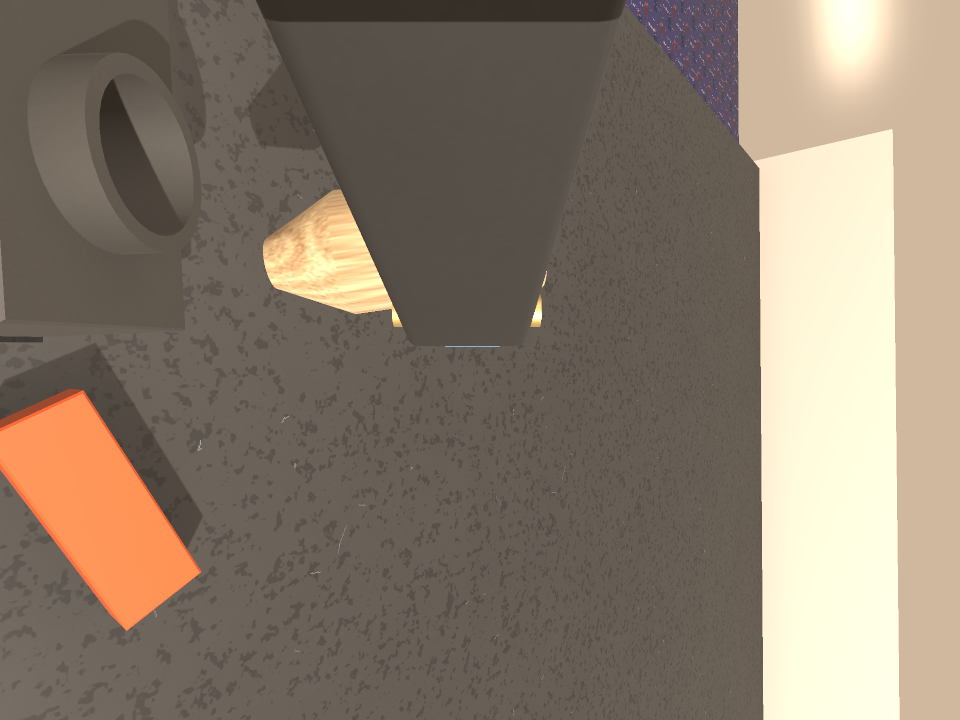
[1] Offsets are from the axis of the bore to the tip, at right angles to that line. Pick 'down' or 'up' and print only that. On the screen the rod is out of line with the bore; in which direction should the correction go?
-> up

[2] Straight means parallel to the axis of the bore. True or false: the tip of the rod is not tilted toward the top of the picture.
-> True

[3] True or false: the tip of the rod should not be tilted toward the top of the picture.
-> False

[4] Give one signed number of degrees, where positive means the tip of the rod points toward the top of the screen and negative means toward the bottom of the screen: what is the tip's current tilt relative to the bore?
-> -5.5

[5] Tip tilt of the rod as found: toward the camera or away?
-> As found, the tip is tilted 3.6° toward the camera.

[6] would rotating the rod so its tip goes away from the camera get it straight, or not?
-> yes

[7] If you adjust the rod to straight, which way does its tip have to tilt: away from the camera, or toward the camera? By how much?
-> Away from the camera, 3.6 degrees

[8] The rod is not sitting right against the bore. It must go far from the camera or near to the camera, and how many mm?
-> Near to the camera, by 0.8 mm.

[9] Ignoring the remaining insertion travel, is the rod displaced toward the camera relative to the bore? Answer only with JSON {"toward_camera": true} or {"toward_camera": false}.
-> {"toward_camera": false}
